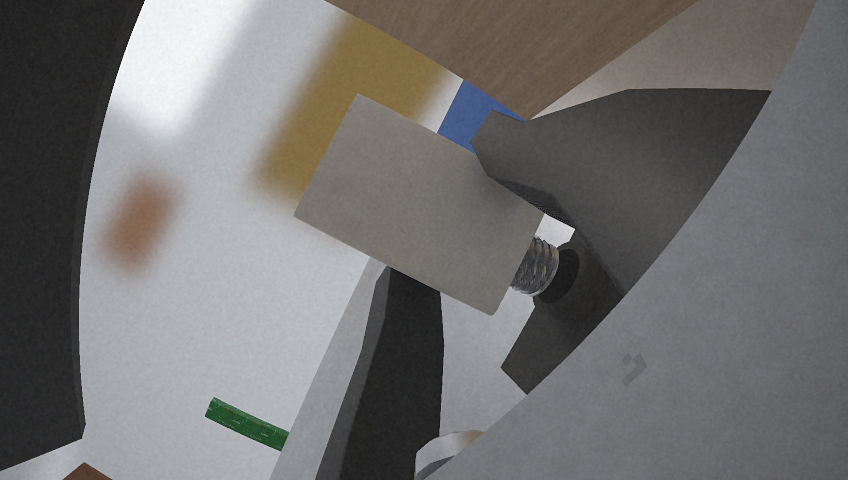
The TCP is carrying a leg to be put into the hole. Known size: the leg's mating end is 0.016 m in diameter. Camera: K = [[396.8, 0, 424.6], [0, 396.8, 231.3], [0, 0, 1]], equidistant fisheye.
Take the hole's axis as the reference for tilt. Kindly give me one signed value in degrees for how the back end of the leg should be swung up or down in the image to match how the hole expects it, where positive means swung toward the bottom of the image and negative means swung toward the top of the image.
-2°
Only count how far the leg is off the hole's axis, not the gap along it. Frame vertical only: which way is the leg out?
Toward the bottom
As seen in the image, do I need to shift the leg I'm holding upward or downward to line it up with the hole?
upward
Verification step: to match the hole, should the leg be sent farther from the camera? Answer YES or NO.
YES
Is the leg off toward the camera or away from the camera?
toward the camera
